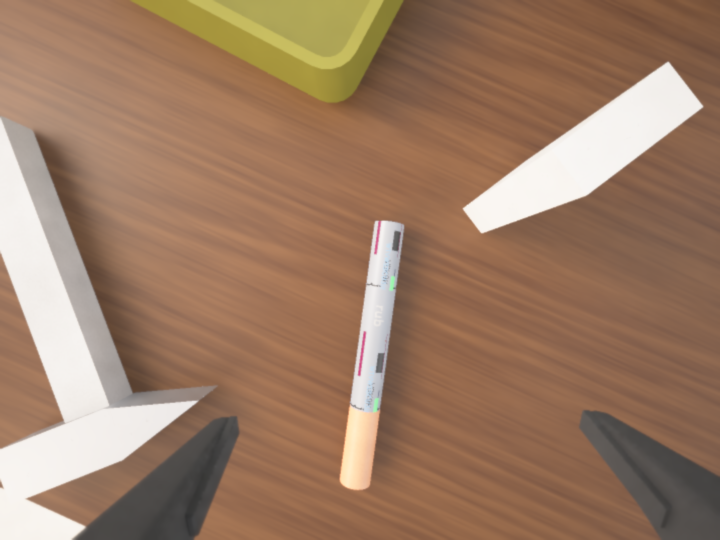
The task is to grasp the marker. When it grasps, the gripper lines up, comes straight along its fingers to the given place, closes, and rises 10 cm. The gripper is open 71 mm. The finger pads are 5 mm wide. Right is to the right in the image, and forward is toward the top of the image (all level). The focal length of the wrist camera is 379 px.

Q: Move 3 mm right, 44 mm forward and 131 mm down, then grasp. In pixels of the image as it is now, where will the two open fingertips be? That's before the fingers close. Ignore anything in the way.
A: (319, 253) and (447, 251)

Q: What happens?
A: It's held firmly, and lifts cleanly.
